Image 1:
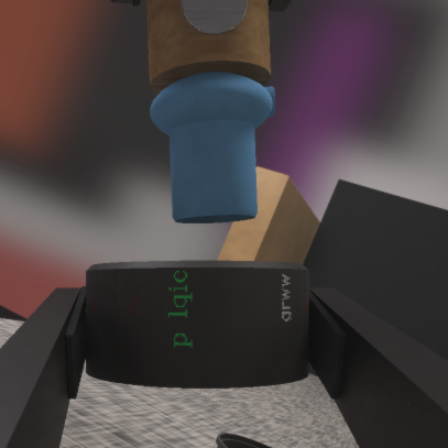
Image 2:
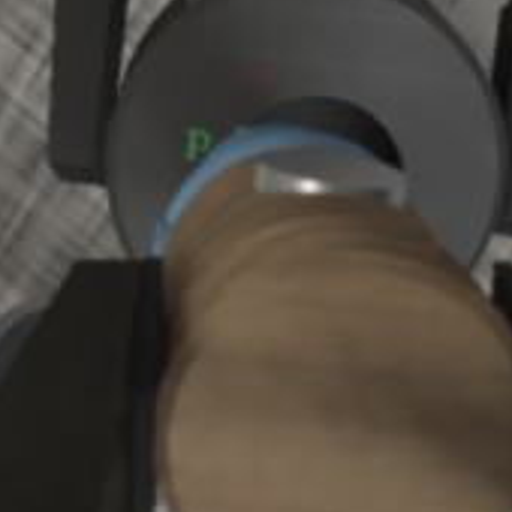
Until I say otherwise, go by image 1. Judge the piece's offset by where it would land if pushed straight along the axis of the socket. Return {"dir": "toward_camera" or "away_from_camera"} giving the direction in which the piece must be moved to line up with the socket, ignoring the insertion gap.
{"dir": "toward_camera"}
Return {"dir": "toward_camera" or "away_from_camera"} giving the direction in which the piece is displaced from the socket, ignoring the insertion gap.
{"dir": "away_from_camera"}
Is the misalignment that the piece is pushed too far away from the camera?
Yes
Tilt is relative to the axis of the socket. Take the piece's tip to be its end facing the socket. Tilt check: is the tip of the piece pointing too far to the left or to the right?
right
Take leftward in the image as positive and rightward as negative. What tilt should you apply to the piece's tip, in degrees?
2.3°
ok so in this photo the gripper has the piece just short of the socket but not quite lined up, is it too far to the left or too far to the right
too far to the right
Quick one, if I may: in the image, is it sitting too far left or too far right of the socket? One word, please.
right
